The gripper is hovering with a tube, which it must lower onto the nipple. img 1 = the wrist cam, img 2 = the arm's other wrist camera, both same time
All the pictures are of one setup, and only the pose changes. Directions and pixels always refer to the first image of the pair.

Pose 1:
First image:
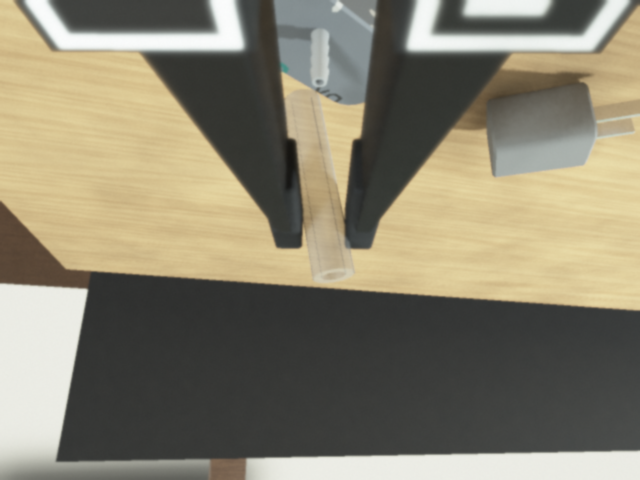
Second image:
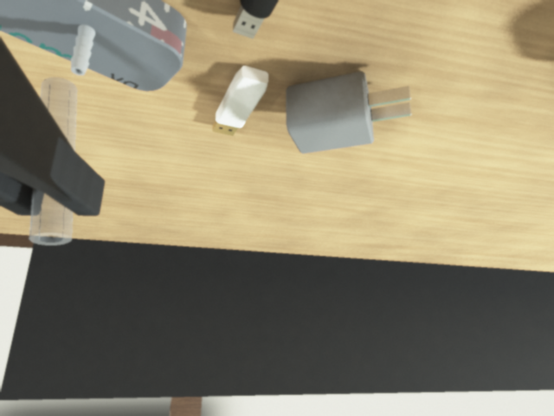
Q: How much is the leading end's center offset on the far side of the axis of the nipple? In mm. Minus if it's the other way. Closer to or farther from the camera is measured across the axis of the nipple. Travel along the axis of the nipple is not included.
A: 0.4
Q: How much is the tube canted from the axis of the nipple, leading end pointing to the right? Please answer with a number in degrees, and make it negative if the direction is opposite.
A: -10
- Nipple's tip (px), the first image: (319,82)
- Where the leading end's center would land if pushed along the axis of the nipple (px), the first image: (302,82)

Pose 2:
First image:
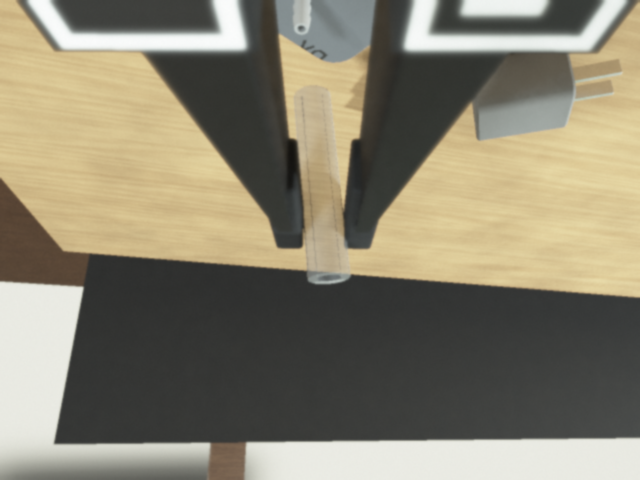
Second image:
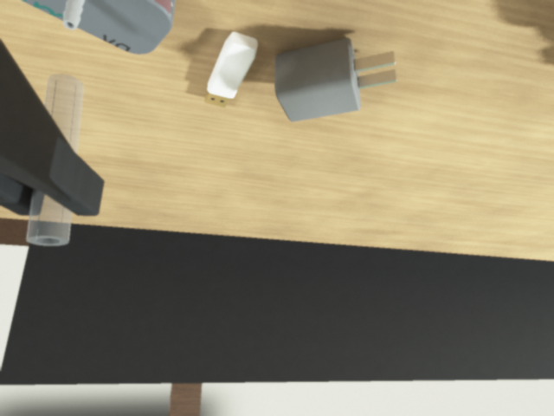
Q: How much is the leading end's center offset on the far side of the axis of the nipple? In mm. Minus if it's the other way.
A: -0.4
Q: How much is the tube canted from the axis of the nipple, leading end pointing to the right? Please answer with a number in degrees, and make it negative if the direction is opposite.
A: -5
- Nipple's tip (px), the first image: (301,29)
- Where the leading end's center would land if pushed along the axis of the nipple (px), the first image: (313,28)

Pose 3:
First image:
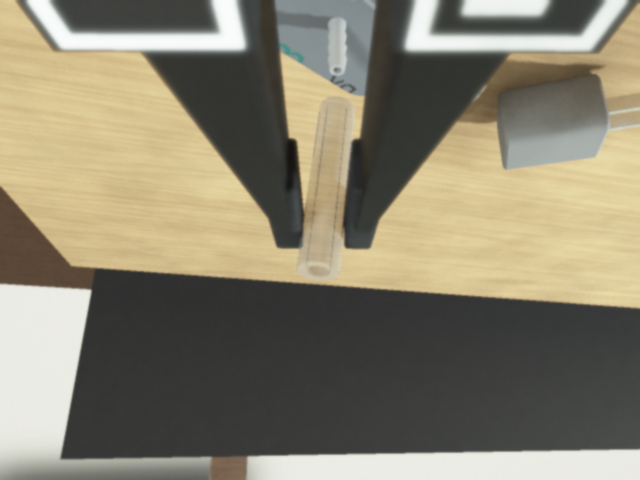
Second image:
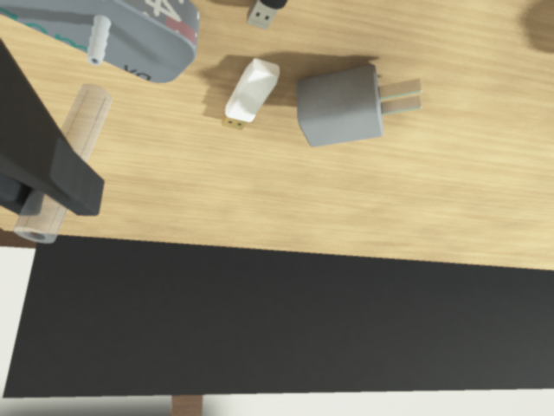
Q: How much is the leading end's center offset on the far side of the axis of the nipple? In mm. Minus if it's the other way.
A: 5.2
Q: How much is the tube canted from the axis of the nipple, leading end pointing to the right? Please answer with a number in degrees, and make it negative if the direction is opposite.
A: 5
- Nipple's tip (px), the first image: (337,70)
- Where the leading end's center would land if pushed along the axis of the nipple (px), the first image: (336,82)

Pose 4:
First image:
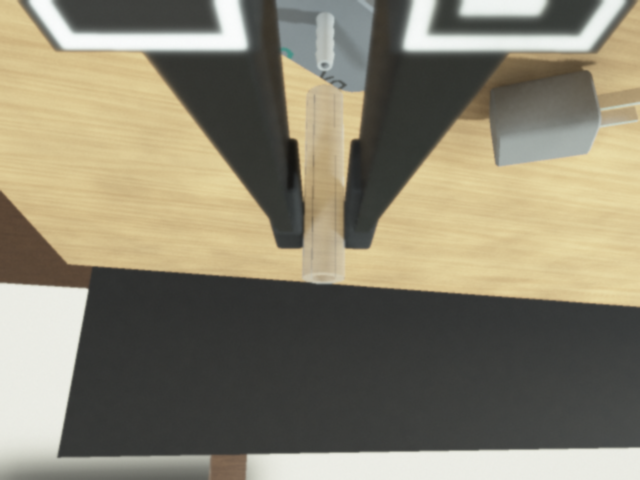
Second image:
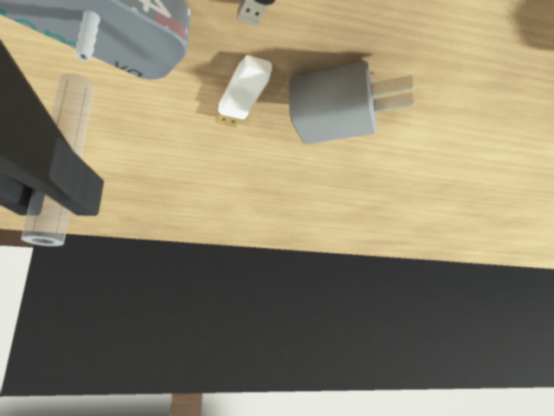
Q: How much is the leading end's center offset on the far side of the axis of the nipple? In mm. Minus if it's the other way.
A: 0.0
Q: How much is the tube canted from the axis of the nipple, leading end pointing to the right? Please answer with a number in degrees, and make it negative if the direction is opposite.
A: 0
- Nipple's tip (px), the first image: (324,65)
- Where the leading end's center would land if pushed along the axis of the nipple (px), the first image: (324,65)

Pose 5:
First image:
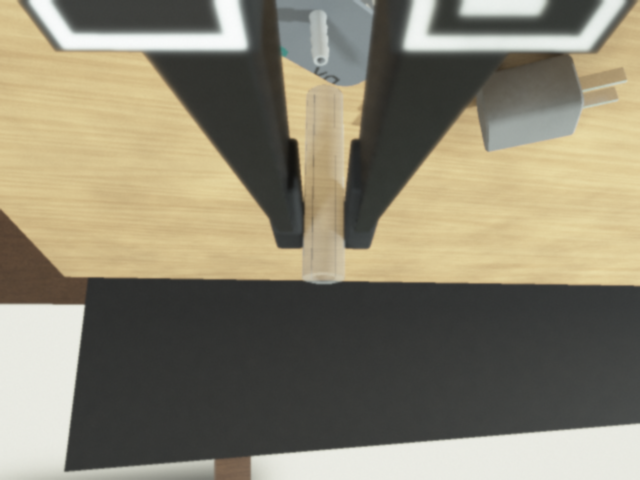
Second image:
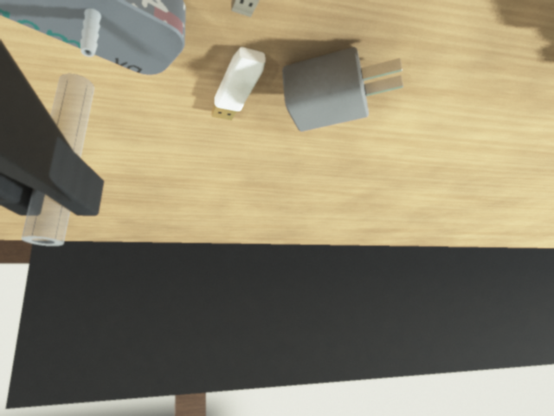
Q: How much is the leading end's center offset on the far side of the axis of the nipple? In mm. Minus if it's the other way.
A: -3.9
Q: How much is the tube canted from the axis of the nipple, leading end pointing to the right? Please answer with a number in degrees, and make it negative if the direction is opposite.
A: 4
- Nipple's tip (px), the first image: (320,60)
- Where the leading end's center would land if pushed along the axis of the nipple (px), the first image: (321,50)

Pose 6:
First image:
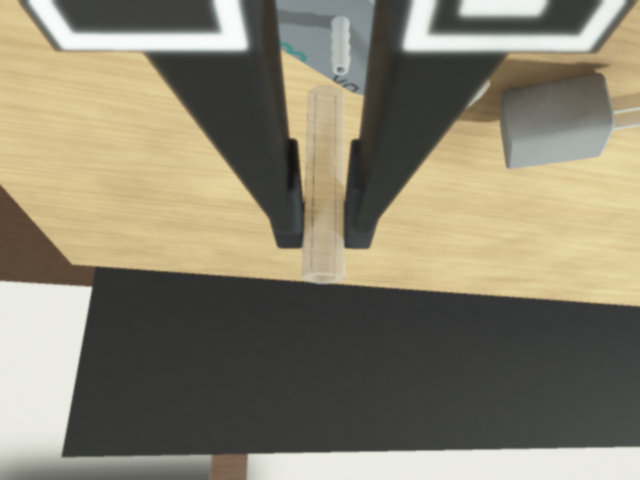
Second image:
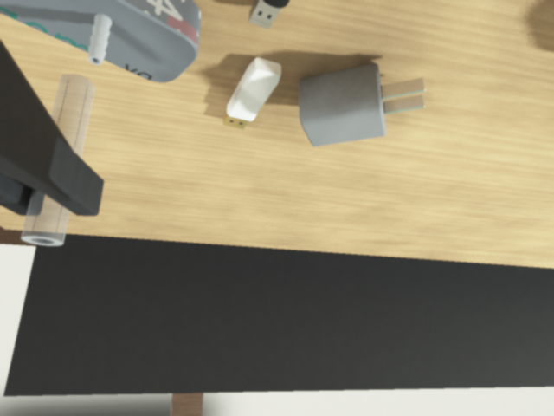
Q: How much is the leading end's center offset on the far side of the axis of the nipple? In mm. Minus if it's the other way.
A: 0.2
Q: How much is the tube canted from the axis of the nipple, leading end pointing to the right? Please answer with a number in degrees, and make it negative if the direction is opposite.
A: 0
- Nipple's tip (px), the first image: (340,70)
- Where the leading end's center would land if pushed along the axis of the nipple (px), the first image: (325,70)
